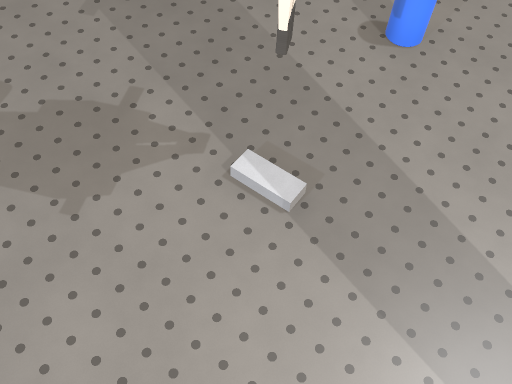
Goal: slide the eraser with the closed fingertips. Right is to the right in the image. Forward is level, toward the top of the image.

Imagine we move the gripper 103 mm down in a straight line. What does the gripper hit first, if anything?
The table
